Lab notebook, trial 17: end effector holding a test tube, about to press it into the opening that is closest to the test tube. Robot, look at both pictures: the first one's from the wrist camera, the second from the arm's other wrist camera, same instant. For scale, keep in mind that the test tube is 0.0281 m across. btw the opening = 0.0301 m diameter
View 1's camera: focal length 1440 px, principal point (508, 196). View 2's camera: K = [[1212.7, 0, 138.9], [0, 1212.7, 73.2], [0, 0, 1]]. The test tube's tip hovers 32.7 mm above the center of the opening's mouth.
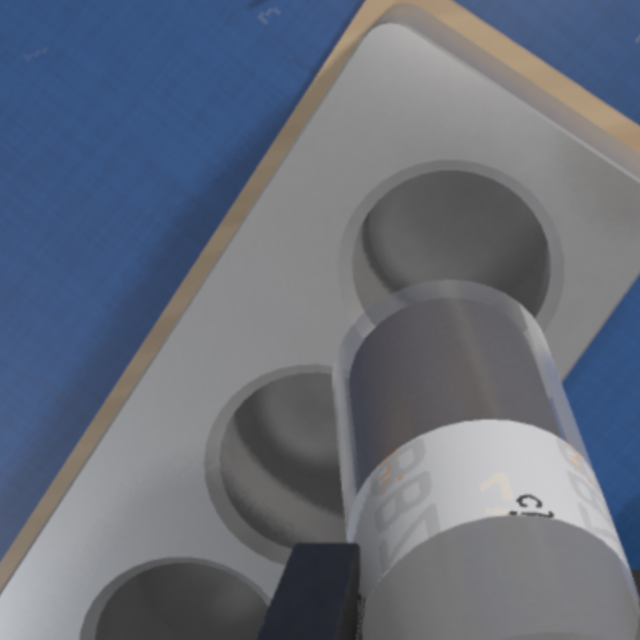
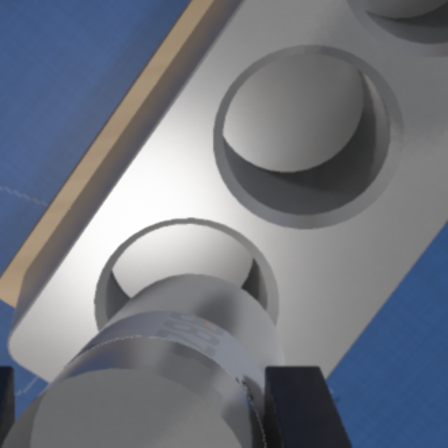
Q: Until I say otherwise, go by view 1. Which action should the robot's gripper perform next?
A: Swing the test tube's tail end 11° left and 11° towards the camera, pivoting on its leading end. Shift the test tube 4.5 mm towards the camera. Then push it straight in.
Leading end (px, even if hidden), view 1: (441, 372)
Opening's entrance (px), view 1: (451, 270)
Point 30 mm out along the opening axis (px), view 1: (441, 332)
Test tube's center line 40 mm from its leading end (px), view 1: (487, 576)
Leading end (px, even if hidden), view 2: (194, 362)
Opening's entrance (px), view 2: (186, 305)
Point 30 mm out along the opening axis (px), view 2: (193, 381)
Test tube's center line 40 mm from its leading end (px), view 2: (157, 436)
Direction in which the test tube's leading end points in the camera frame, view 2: [0.16, 0.01, 0.99]
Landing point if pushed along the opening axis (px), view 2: (186, 282)
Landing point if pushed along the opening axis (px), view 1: (451, 300)
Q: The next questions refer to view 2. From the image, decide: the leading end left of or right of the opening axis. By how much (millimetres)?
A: Right, 0.5 mm
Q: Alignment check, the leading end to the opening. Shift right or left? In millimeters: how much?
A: Left, 0.5 mm
